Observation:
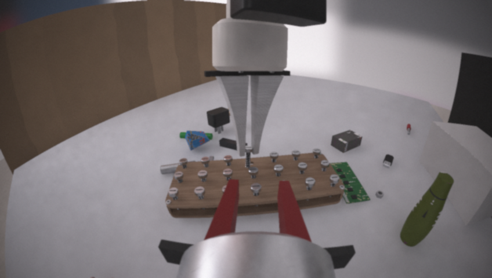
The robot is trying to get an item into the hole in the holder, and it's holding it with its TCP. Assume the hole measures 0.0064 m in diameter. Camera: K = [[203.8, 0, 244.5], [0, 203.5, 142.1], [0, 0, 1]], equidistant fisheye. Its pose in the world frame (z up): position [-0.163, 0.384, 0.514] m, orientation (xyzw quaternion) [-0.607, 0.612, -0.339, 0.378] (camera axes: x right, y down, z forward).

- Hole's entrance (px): [251, 162]
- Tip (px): [247, 167]
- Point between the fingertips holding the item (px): [248, 154]
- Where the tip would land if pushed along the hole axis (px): [247, 167]
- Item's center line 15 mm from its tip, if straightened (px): [247, 157]

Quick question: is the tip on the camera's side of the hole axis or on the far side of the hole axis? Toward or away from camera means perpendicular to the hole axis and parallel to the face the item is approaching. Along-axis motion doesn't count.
Camera's side

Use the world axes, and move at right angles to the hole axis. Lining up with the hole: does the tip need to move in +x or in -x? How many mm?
Unclear from this view: somewhere between 2.0 mm +x and 12.0 mm +x. I'd look again from closer, or from another side.

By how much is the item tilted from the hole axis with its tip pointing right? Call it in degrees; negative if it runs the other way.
-4

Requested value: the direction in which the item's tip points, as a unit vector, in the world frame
[-0.10, 0.06, -0.99]

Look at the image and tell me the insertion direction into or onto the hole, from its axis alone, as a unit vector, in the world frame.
[0.00, 0.00, -1.00]
